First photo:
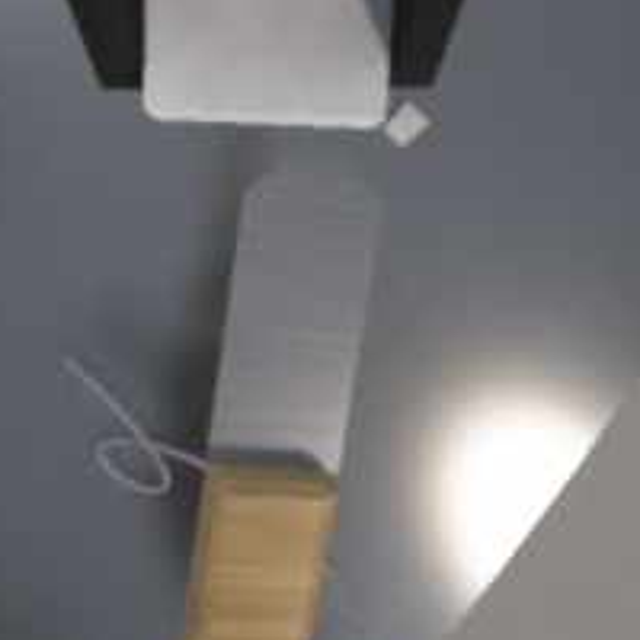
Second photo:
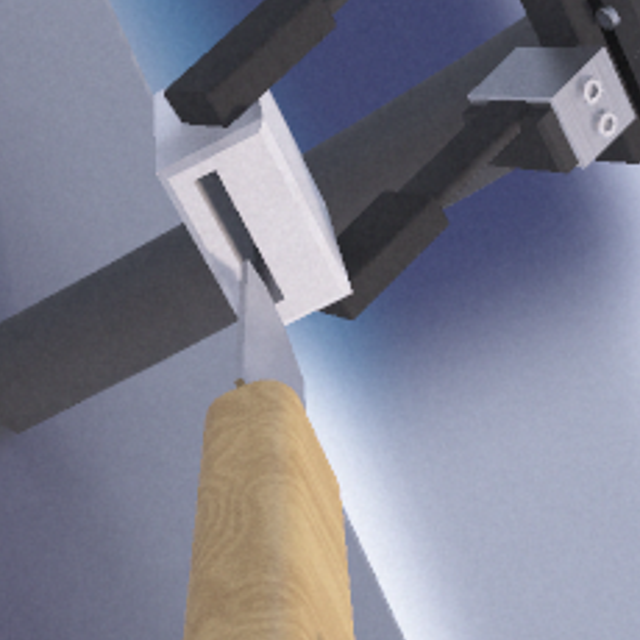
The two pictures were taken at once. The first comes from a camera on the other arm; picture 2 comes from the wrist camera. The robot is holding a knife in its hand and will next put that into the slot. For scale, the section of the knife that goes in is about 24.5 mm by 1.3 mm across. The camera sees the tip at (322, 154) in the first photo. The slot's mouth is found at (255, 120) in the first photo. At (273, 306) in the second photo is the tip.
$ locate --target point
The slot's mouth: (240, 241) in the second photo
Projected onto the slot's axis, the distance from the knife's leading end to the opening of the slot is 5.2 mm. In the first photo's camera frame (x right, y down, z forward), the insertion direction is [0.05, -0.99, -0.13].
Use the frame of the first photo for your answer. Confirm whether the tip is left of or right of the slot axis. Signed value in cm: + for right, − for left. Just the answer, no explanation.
1.17
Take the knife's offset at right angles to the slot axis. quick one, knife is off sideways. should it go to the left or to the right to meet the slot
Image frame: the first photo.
to the left
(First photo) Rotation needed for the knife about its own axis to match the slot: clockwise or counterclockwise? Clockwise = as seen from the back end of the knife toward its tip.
counterclockwise
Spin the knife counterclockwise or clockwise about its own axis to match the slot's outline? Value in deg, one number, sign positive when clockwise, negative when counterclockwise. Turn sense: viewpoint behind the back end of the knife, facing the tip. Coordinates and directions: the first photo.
-3
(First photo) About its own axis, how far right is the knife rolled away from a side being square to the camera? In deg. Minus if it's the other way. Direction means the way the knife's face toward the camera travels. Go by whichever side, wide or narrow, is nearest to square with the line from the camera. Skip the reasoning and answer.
12
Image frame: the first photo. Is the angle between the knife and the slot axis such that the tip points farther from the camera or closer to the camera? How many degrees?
closer, 1°
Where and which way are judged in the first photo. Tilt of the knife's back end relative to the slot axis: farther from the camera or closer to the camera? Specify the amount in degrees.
farther, 1°
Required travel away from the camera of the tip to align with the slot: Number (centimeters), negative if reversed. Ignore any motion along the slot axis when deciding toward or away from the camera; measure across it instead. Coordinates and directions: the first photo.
-0.11
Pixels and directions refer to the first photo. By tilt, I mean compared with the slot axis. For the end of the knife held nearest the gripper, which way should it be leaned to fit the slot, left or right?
right
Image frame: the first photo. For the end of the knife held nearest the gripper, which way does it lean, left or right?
left
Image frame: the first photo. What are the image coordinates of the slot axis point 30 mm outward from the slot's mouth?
(248, 293)
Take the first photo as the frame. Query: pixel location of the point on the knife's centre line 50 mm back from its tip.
(279, 426)
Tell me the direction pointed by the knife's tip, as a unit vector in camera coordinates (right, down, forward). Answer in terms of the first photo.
[0.15, -0.98, -0.15]
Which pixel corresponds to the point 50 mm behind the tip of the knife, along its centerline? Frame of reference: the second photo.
(273, 428)
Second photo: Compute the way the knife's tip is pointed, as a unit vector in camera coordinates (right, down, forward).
[0.00, -0.49, 0.87]
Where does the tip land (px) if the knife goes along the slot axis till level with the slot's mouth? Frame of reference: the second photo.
(271, 294)
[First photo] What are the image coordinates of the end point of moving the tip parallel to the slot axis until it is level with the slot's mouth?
(323, 123)
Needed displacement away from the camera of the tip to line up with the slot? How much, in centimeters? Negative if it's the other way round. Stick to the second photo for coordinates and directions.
-1.11
